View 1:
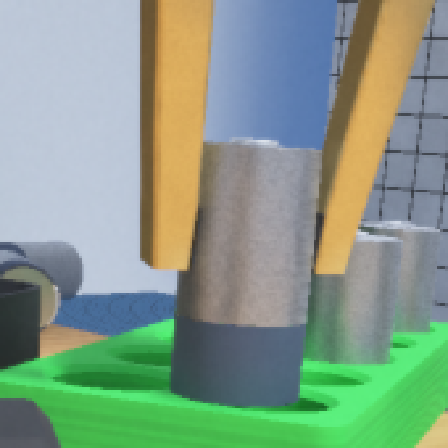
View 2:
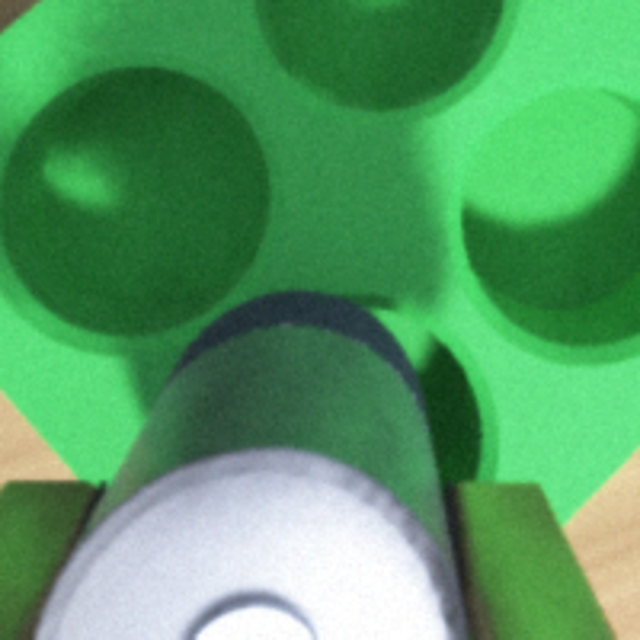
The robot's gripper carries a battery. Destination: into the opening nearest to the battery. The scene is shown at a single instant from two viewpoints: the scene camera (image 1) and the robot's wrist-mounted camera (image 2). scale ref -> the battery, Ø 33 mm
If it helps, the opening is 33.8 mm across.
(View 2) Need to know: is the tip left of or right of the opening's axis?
Left

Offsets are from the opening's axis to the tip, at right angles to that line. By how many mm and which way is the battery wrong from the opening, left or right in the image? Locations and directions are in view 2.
7.5 mm left

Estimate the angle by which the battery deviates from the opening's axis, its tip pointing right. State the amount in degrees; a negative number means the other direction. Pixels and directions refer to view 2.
0

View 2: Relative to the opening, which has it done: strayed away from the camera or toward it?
toward

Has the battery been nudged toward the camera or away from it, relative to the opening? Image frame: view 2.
Toward it
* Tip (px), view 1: (234, 394)
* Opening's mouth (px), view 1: (265, 396)
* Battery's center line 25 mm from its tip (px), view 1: (242, 295)
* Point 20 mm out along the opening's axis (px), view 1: (272, 318)
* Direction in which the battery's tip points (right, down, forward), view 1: [-0.07, 0.96, 0.28]
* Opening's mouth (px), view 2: (350, 449)
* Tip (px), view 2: (292, 425)
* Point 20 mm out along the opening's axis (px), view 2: (350, 510)
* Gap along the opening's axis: 0.2 mm
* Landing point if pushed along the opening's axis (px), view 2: (292, 424)
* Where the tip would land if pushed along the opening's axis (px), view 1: (234, 395)

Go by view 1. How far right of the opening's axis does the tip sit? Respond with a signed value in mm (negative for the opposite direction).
-7.9

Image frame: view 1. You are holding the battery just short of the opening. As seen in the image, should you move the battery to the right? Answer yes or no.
Yes
